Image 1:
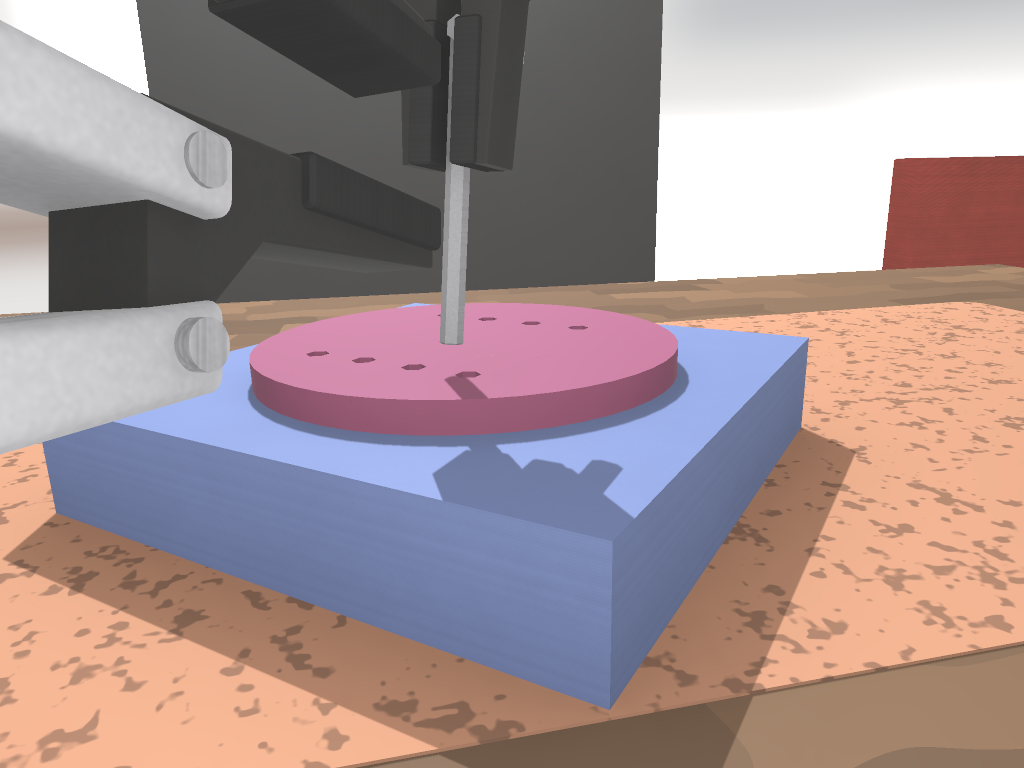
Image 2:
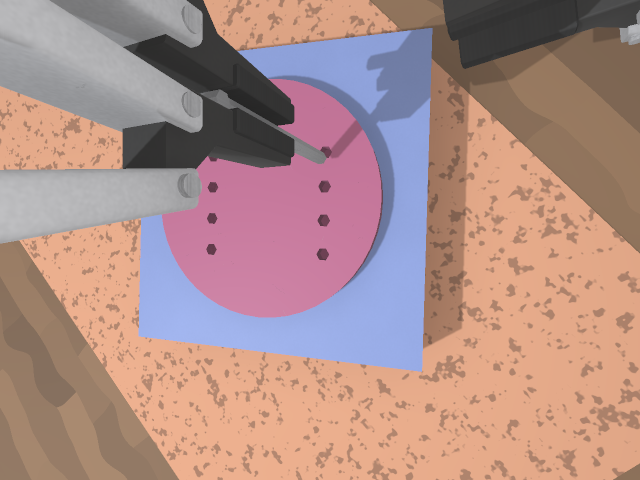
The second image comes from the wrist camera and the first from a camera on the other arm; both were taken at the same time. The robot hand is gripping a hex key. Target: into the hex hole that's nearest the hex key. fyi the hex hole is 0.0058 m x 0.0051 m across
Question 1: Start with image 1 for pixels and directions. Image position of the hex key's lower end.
(451, 344)

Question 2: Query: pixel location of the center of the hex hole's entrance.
(468, 374)

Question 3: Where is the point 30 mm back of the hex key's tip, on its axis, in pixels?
(456, 203)

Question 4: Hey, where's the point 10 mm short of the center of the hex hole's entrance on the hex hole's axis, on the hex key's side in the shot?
(466, 329)

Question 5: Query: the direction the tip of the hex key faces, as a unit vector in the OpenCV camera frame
[-0.05, 0.99, 0.16]

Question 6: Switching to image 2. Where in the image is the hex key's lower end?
(321, 158)

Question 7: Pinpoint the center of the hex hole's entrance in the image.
(325, 152)

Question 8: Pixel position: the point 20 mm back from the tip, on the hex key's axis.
(299, 147)

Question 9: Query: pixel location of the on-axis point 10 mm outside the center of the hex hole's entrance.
(319, 146)

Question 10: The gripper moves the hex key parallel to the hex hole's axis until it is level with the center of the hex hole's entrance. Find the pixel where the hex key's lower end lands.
(325, 161)

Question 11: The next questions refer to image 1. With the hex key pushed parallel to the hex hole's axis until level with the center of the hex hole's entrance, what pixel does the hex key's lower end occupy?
(452, 372)

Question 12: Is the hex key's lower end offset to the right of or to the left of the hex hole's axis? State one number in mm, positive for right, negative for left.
-3

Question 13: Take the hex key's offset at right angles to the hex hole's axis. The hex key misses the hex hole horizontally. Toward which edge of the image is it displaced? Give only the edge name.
left

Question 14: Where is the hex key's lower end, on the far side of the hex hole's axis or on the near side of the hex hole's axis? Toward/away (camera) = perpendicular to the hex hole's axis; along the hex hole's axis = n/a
far side

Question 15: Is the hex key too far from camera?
Yes

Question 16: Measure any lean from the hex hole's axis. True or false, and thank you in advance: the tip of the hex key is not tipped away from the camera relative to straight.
True

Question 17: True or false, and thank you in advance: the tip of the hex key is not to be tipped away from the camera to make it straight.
False

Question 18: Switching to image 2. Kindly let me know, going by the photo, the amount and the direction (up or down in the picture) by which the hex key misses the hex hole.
Down, 4 mm

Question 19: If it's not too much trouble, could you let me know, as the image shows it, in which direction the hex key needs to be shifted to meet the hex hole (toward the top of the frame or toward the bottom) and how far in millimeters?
Toward the top of the frame, 4 mm
